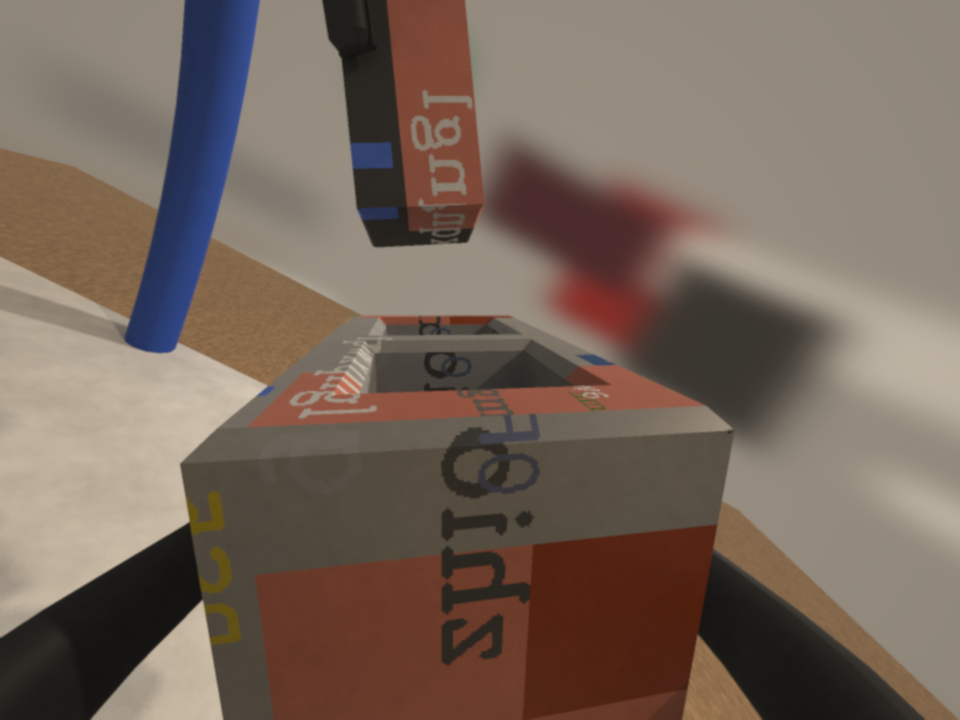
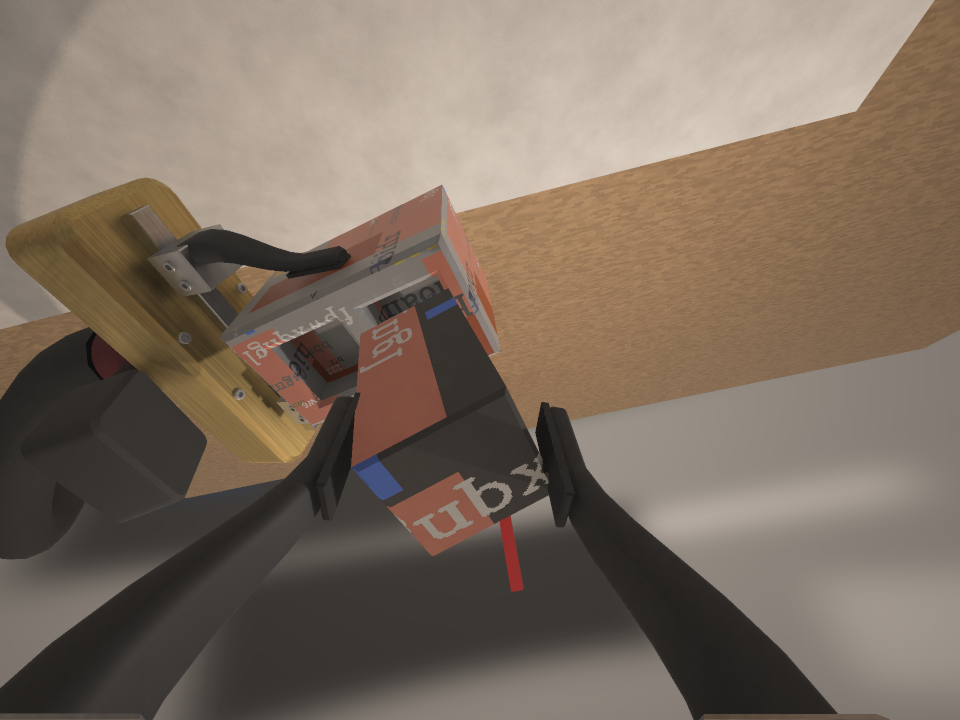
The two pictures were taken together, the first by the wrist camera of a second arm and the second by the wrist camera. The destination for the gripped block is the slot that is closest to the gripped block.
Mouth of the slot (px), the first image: [441, 324]
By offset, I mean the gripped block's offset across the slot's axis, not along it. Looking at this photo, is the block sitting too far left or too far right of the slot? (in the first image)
It's sitting too far left.
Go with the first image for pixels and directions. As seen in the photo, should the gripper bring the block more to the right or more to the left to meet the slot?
It should bring it more to the right.
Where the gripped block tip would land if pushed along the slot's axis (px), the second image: [429, 310]
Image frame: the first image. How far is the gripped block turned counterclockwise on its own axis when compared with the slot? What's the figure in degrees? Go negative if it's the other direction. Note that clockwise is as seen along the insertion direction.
-1
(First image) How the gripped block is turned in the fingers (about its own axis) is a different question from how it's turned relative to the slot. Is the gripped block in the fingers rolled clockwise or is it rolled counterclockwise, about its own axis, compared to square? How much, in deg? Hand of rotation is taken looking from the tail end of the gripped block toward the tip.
29° counterclockwise
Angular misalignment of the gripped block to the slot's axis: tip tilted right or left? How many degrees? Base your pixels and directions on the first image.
5° right
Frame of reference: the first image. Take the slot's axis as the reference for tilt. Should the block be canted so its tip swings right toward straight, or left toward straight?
Left
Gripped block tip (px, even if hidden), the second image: [427, 348]
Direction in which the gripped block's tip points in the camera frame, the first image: [0.10, 1.00, 0.02]
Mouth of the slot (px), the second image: [418, 327]
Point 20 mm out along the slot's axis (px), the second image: [415, 360]
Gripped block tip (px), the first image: [422, 230]
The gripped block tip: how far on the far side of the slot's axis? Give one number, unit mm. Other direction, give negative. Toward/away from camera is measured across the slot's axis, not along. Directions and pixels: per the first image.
7
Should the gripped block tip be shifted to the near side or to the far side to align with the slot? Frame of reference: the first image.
Near side
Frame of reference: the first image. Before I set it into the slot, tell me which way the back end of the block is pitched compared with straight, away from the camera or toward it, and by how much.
Away from the camera by 12°
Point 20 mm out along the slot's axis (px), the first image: [441, 242]
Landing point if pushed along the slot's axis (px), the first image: [423, 321]
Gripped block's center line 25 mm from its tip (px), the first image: [412, 131]
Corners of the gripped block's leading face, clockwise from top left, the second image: [364, 333], [446, 291], [482, 361], [409, 399]
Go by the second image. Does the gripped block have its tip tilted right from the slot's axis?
No
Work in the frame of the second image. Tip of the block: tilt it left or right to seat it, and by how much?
Right by 8°
